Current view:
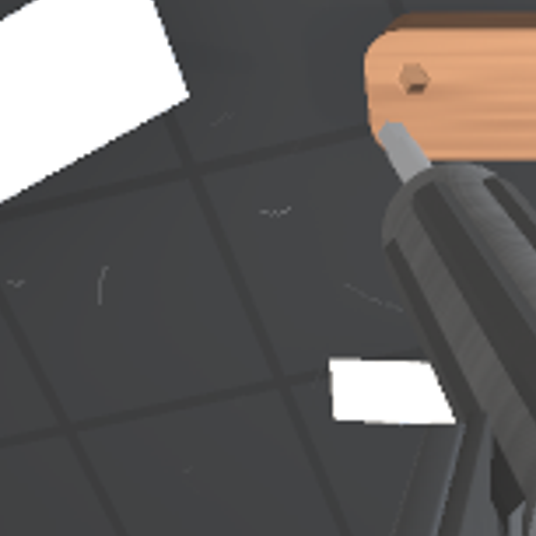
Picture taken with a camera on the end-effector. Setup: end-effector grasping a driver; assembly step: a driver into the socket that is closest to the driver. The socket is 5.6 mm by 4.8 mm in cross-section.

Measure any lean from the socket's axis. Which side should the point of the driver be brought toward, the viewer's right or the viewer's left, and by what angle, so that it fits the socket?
The viewer's right, 22°
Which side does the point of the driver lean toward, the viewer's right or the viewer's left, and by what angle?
The viewer's left, 22°
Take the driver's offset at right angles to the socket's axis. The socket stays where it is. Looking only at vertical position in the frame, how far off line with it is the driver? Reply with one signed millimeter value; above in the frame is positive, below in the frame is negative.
-4 mm
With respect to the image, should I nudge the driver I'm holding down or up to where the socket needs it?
up
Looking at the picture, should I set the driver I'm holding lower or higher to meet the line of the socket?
higher
